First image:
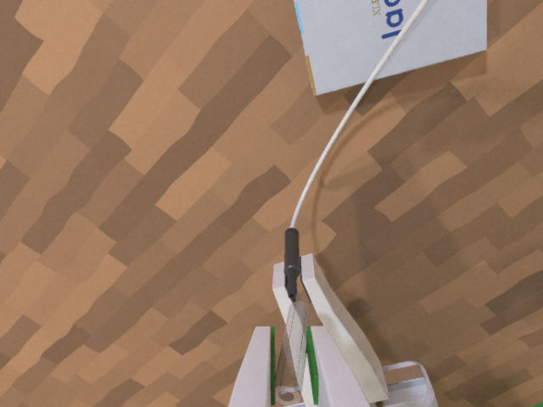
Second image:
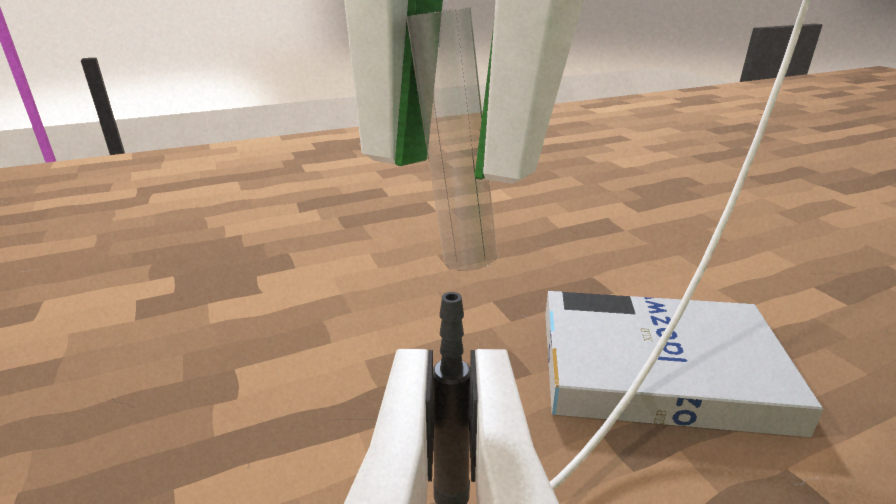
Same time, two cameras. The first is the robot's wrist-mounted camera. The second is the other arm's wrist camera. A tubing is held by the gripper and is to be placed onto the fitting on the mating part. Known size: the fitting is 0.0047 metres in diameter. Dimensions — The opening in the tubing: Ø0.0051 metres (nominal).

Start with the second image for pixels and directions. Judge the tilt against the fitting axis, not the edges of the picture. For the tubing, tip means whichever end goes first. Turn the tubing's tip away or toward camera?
away
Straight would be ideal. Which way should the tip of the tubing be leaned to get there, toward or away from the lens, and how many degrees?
Away from the lens, 2°
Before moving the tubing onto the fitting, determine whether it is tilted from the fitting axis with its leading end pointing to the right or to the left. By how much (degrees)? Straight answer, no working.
8° right
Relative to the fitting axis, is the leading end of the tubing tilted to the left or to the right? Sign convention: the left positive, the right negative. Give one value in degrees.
-8
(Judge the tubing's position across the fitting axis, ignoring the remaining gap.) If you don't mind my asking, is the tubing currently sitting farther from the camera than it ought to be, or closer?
closer
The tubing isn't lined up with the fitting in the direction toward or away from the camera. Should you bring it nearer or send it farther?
Farther
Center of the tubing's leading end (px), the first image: (300, 309)
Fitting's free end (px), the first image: (292, 296)
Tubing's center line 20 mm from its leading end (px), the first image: (294, 346)
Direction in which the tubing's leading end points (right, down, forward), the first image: [0.19, -0.44, 0.88]
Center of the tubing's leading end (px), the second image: (470, 259)
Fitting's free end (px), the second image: (451, 297)
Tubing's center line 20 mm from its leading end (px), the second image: (456, 148)
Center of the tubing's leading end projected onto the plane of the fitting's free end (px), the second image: (470, 300)
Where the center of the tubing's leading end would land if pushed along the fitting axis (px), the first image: (300, 295)
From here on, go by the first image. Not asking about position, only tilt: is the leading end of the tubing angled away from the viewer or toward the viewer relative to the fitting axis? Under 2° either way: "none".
none
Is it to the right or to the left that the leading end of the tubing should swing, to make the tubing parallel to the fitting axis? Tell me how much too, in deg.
8° left
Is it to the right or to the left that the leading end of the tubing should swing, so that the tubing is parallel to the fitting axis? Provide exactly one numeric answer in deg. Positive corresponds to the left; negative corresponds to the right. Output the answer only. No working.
8
